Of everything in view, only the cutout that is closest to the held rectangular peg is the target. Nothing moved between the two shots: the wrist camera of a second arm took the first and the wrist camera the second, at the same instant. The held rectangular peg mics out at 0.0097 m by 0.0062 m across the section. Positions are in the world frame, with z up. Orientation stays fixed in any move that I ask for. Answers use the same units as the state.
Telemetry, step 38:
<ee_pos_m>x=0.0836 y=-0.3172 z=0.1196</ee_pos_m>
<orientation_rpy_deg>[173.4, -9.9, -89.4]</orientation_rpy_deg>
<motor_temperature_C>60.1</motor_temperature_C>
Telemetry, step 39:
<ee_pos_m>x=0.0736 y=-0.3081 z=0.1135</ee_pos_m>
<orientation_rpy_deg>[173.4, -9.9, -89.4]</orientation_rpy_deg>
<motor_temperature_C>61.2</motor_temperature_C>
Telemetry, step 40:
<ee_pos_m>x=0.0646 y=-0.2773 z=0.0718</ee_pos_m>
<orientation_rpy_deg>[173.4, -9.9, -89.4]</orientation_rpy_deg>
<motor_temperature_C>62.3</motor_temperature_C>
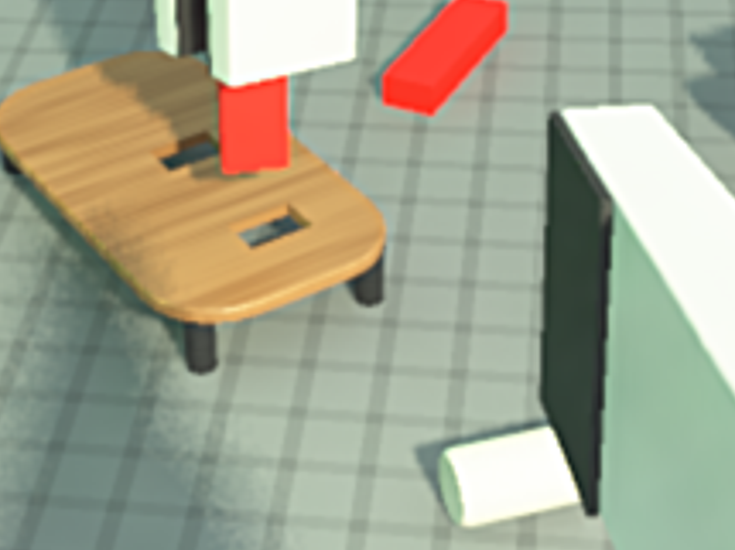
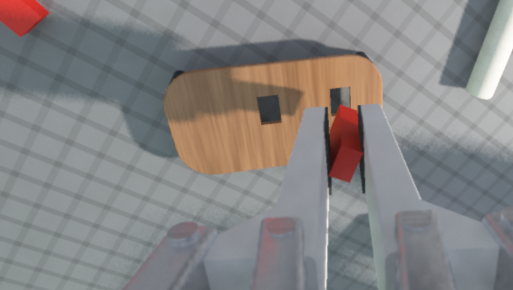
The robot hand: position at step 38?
x=0.0836 y=-0.3172 z=0.1196

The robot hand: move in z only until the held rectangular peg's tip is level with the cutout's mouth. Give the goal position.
x=0.0646 y=-0.2773 z=0.0603

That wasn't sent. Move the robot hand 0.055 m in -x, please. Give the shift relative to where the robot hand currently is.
x=-0.0550 y=0.0000 z=0.0000
